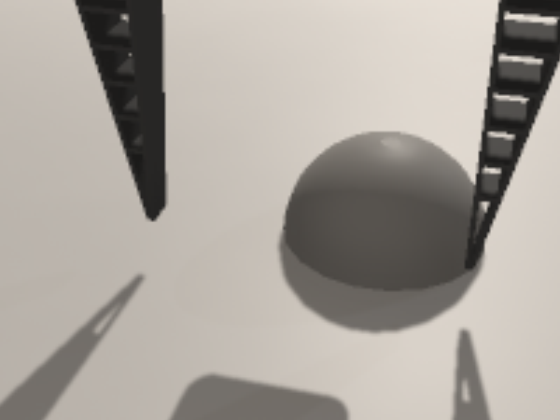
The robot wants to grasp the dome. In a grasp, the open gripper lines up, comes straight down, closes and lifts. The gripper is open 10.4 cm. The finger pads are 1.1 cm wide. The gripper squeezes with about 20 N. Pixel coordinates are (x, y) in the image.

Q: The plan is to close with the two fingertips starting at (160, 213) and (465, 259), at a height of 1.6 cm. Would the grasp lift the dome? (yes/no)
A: no
